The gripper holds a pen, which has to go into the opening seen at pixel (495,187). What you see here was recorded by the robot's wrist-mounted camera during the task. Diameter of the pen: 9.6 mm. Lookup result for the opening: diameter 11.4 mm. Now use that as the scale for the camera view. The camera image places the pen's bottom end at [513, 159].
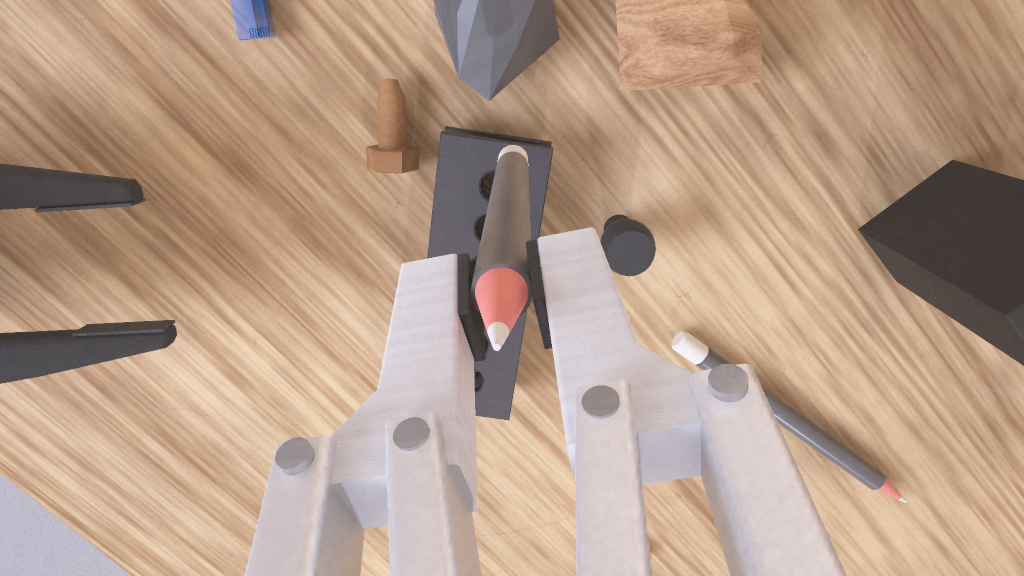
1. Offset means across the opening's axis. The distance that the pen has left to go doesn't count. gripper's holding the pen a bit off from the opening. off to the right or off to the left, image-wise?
to the right
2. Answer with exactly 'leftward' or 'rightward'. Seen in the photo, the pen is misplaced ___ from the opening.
rightward
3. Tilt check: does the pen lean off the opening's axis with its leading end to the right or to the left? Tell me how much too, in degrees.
0°
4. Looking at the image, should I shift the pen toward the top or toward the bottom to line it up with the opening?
Shift it toward the bottom of the image.
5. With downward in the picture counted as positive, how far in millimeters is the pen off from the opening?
-15.2 mm
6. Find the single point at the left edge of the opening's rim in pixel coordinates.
[480, 187]
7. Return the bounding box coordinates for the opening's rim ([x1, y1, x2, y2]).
[480, 171, 511, 202]
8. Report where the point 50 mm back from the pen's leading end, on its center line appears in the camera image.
[510, 193]
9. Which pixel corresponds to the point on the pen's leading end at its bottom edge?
[513, 171]
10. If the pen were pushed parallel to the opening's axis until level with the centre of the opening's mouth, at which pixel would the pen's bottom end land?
[514, 145]
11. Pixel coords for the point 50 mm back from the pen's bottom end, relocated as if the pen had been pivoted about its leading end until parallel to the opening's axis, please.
[510, 193]
